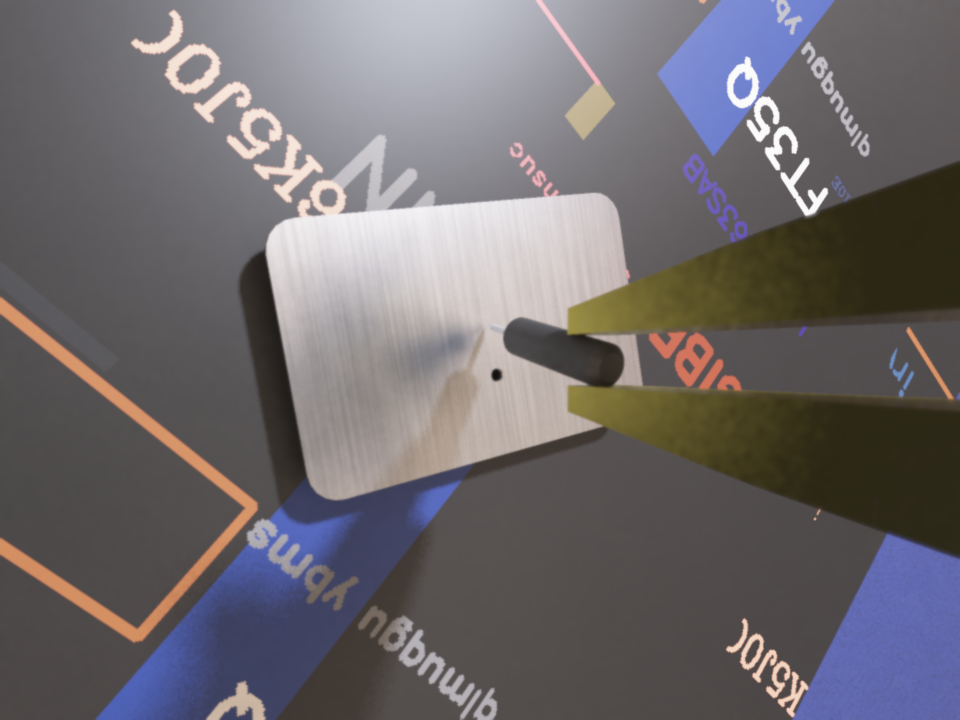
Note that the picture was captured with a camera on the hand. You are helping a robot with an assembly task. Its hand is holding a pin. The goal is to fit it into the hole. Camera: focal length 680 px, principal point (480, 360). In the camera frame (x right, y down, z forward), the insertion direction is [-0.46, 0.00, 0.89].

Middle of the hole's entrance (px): (497, 375)
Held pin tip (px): (488, 325)
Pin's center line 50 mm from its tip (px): (592, 361)
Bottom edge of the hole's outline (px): (497, 381)
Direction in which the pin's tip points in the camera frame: [-0.46, -0.21, 0.86]
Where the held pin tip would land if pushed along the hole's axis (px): (486, 325)
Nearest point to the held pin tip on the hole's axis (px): (499, 375)

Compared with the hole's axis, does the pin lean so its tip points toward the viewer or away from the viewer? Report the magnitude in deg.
0°

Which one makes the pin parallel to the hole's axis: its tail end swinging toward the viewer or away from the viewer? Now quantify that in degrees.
0°

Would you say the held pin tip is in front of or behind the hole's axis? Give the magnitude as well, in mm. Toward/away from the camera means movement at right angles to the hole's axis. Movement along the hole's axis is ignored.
In front, 3.3 mm

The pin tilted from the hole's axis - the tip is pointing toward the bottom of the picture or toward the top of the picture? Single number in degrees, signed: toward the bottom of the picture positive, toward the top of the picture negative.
-12

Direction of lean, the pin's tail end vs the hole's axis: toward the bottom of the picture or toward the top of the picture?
Down
